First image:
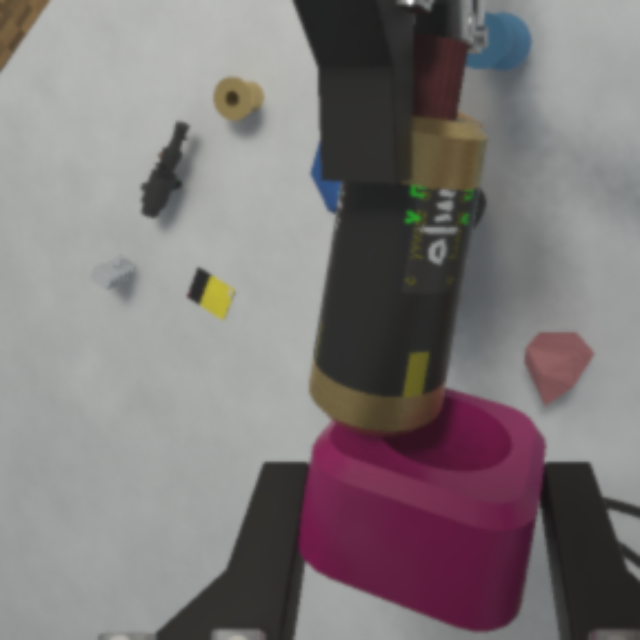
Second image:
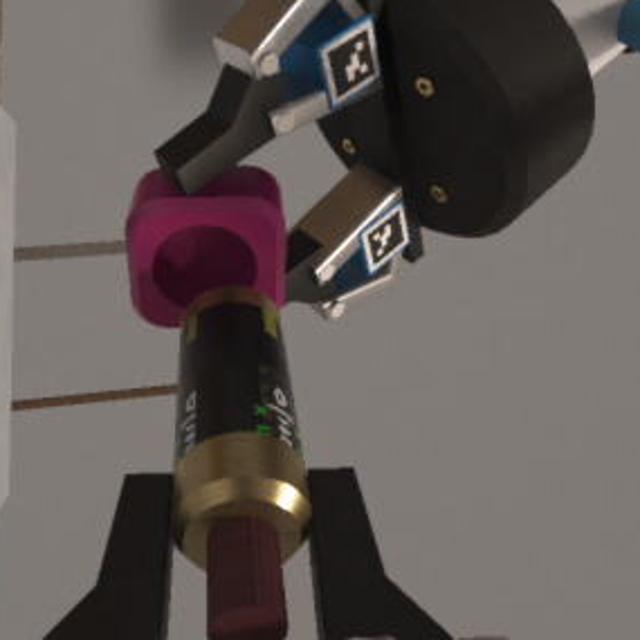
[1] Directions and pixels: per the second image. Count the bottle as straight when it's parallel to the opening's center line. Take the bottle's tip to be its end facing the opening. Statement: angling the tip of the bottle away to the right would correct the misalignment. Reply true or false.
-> true
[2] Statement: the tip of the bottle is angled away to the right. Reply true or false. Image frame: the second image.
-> false
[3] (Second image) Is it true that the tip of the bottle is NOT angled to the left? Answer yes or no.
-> no
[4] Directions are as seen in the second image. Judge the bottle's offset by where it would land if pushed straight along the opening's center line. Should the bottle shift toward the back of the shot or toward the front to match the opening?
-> Toward the front
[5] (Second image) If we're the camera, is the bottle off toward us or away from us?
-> away from us
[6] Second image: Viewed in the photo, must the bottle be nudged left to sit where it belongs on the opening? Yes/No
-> Yes
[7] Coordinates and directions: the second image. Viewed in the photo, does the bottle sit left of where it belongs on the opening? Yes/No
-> No
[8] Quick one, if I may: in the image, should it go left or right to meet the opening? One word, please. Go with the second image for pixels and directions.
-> left
